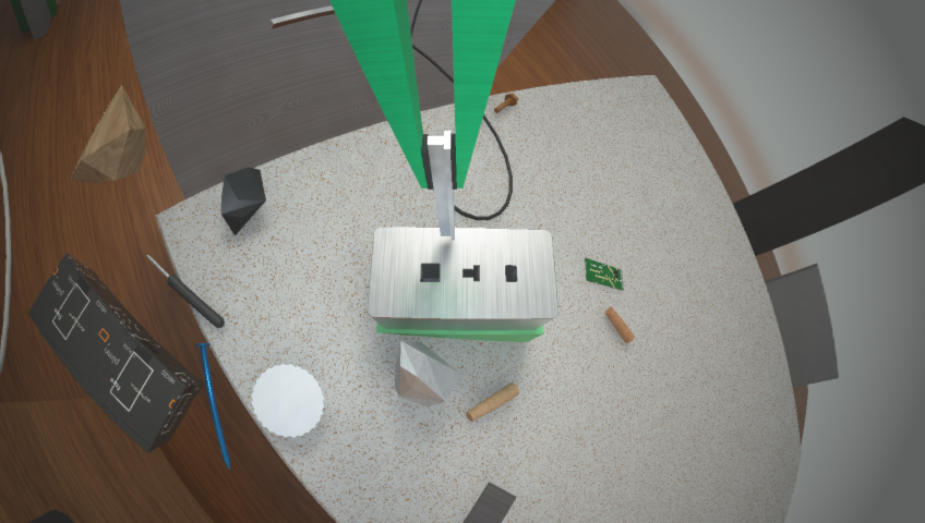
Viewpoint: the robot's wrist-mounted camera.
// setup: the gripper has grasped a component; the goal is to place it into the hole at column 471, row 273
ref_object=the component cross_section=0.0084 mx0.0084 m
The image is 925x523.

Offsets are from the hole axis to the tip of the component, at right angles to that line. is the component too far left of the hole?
yes
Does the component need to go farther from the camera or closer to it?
Closer to the camera, by 20.8 mm.
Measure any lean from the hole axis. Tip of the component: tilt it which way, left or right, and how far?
2° to the left
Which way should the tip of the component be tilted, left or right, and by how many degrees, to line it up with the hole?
Left, 2 degrees
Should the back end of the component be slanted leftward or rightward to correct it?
It should be slanted rightward.
